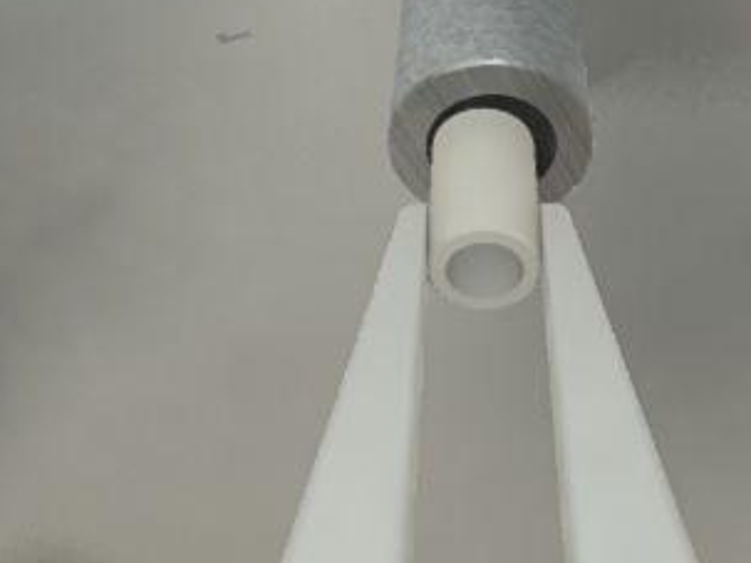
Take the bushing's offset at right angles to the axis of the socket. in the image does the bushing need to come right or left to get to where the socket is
right
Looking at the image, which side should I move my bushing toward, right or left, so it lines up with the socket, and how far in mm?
Right, 0.9 mm
